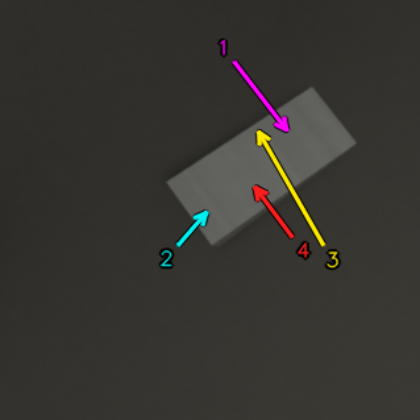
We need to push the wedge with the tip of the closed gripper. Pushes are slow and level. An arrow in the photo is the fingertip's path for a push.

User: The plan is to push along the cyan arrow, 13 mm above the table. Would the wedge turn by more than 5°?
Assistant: No
